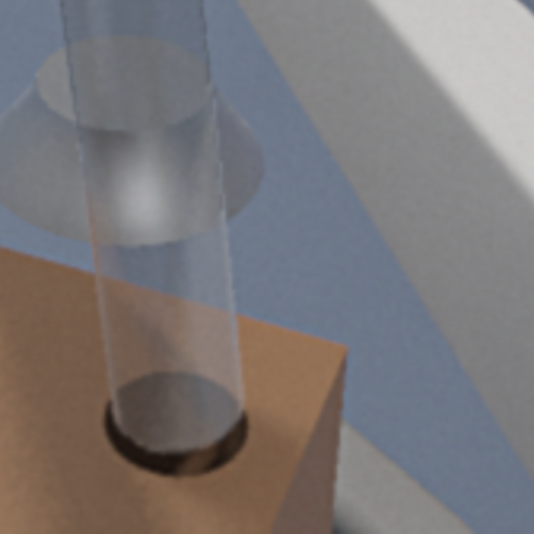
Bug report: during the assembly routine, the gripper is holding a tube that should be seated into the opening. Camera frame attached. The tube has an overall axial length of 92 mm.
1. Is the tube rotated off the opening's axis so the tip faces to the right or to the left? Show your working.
Tip at [179, 411]
30 mm back along its center line: [149, 154]
If it were straight, that would be at [189, 159]
The difference has a component of 40.8 px to the left
At about 10.67 px/mm, that's 40.8 / 10.67 = 3.8 mm
Its back end leans asin(3.8 / 30) = 7° that way, so its tip points to the right
Answer: Right
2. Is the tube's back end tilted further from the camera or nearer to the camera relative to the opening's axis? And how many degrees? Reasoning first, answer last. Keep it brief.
If it were straight, the tube would be seen about 47° from end-on
It's seen about 49° from end-on
Its back end leans 49 - 47 = 2° further from the camera, so its tip points nearer to the camera
Answer: 2° further
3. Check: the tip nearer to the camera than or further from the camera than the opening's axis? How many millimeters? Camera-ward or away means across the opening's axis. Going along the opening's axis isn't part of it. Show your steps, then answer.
Tip at [179, 411], opening at [175, 422]
Gap along the axis ≈ 2.2 mm
Pushed straight in, it lands at [178, 428]
Its miss has a component of 5.8 px nearer to the camera
Scale that way ≈ 7.25 px/mm
Offset = 5.8 / 7.25 = 0.8 mm
Answer: 0.8 mm nearer
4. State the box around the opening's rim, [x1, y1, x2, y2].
[103, 371, 248, 477]
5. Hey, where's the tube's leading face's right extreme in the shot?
[238, 408]
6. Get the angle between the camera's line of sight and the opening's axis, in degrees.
47
